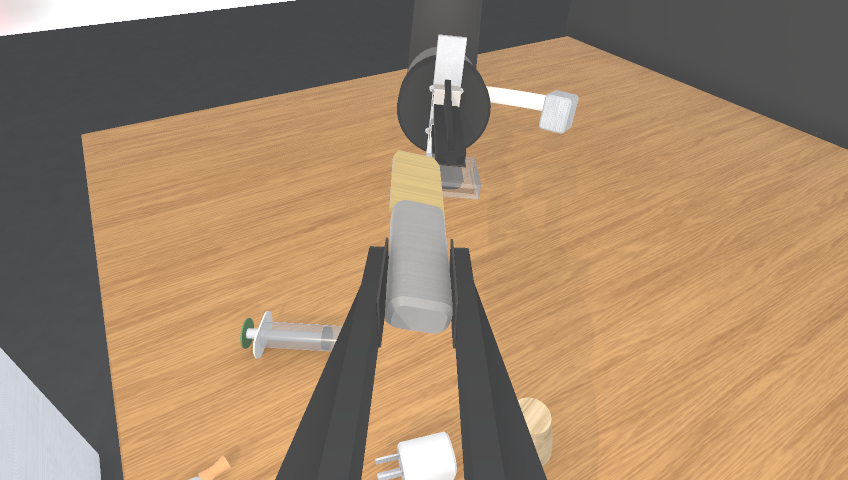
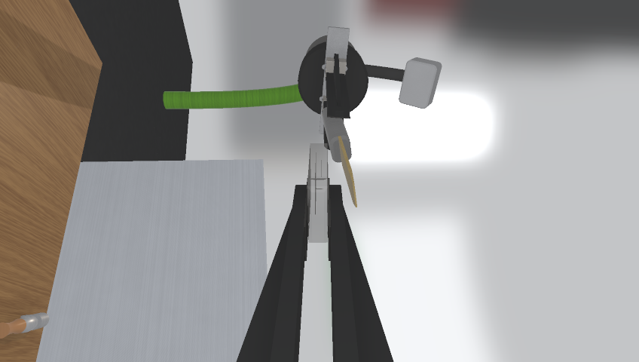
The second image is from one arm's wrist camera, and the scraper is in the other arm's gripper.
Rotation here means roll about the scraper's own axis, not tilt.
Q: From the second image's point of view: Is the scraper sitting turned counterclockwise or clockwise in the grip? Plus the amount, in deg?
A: 14° counterclockwise
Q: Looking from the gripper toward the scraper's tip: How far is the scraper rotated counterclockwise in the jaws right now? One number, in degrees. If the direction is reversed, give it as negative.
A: -14
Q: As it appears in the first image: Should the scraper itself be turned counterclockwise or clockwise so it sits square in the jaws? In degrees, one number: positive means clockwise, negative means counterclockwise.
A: -14
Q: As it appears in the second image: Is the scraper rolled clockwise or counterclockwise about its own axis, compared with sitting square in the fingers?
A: Counterclockwise
